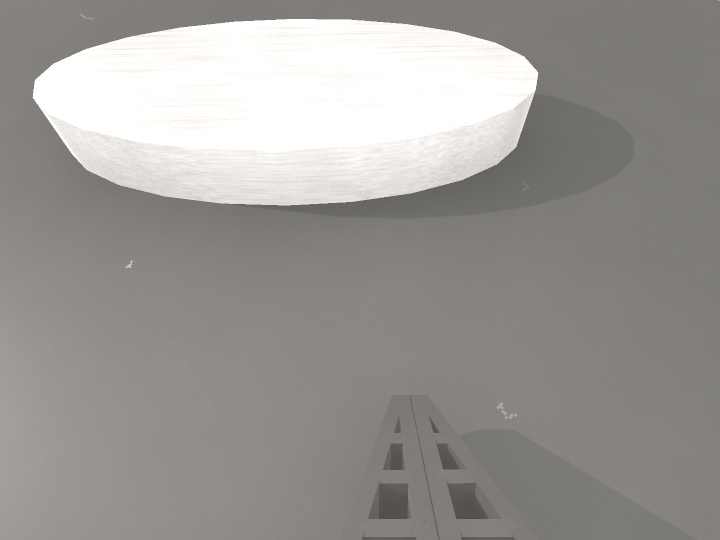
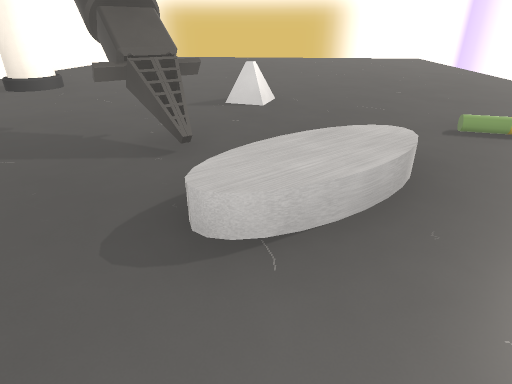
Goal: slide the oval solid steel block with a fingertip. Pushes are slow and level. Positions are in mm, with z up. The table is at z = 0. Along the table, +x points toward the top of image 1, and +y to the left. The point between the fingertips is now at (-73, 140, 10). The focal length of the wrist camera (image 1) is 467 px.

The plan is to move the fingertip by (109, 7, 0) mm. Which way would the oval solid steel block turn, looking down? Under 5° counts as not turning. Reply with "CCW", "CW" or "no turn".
CCW
